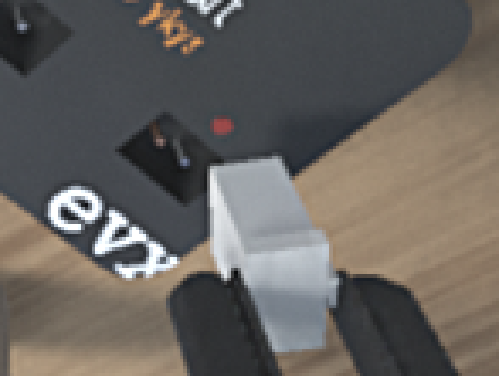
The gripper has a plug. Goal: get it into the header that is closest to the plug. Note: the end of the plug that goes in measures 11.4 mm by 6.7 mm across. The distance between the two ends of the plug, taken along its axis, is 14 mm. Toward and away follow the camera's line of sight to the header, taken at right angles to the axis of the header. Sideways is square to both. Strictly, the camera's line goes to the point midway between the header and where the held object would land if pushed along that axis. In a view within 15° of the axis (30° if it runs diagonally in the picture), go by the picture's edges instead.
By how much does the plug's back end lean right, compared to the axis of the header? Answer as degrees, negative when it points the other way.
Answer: 0
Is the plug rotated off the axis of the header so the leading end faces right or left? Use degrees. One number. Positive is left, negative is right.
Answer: 0
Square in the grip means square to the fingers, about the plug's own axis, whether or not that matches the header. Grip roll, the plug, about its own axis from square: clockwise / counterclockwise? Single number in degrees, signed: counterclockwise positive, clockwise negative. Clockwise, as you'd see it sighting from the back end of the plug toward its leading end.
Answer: 12
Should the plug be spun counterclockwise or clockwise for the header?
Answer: Counterclockwise
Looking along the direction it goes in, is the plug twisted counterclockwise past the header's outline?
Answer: No.
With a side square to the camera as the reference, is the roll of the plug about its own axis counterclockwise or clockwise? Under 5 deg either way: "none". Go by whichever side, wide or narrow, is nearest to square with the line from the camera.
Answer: Clockwise
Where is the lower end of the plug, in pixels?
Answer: (243, 204)
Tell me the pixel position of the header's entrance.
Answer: (175, 160)
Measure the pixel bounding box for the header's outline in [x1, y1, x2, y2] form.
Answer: [114, 110, 235, 207]
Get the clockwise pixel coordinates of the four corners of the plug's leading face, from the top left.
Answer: (209, 165), (277, 155), (276, 241), (211, 250)
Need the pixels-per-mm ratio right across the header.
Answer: 9.4
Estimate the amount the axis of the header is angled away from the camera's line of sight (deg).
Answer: 39 deg
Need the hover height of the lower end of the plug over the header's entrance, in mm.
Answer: 9 mm
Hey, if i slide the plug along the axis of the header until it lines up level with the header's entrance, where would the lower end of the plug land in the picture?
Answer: (221, 152)
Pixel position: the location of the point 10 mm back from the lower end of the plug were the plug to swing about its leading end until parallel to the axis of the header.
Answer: (272, 271)
